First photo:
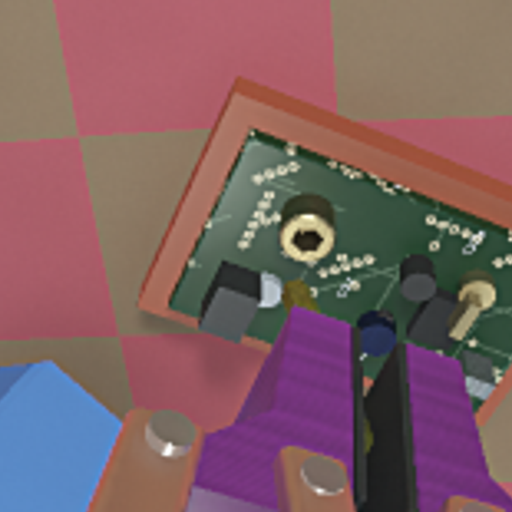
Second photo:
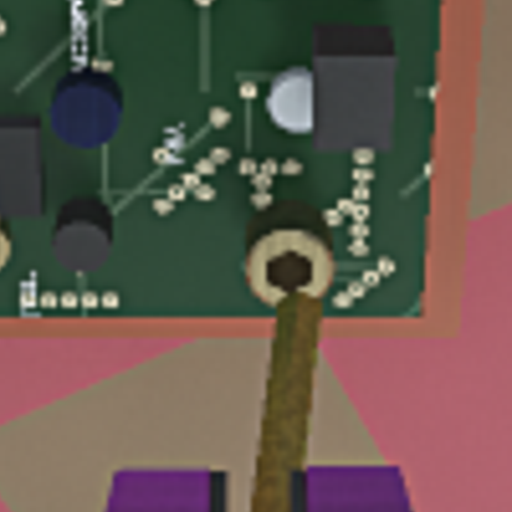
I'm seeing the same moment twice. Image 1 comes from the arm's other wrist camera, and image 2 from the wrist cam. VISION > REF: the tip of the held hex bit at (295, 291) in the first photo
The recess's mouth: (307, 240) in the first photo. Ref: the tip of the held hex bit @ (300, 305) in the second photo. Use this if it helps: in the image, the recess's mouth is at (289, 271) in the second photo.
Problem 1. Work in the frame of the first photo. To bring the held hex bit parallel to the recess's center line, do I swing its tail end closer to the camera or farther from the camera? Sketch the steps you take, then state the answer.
Tip at (295, 291)
10 mm back along its center line: (308, 323)
If it were straight, that would be at (292, 336)
The difference has a component of 11.2 px closer to the camera
At about 5.72 px/mm, that's 11.2 / 5.72 = 2.0 mm
Its tail end leans asin(2.0 / 10) = 12° that way, so its tip points farther from the camera
Final answer: Farther

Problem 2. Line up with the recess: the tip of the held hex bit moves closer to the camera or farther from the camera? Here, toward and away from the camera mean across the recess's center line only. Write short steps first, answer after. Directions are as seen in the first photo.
The first photo: tip at (295, 291), recess at (307, 240)
The second photo: tip at (300, 305), recess at (289, 271)
Let g be the gap along the axis, d the offset away from the first photo's camera, and s the offset to the right in the first photo
s ≈ -1.5 mm
In the first photo it looks 7.3 mm out along the axis: 0.58 g + 0.82 d + 0.01 s = 7.3
In the second photo it looks 3.0 mm out along the axis: 0.52 g - 0.81 d + 0.27 s = 3.0
Solving: g = 9.7 mm, d = 2.0 mm
Final answer: Closer

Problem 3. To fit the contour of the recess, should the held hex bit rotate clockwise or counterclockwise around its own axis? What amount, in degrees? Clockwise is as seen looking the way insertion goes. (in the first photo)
Hard to tell from this view: probably between 23° clockwise and 7° counterclockwise. I'd look again from closer, or from another side.

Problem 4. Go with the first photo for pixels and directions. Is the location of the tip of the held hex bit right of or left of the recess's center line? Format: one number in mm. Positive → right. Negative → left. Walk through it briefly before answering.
Tip at (295, 291), recess at (307, 240)
Gap along the axis ≈ 9.8 mm
Pushed straight in, it lands at (296, 250)
Its miss has a component of 10.0 px left
Scale that way ≈ 6.77 px/mm
Offset = 10.0 / 6.77 = 1.5 mm
Final answer: -1.5

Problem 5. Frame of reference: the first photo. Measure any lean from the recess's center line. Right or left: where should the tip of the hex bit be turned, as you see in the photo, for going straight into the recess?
right

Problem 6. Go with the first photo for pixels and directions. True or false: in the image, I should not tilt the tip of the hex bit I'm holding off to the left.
True
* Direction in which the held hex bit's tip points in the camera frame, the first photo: [-0.19, -0.46, 0.87]
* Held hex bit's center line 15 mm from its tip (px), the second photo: (284, 437)
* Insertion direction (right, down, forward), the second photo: [0.01, -0.60, 0.80]
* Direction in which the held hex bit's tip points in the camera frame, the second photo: [0.12, -0.78, 0.61]
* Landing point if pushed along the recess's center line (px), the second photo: (296, 248)
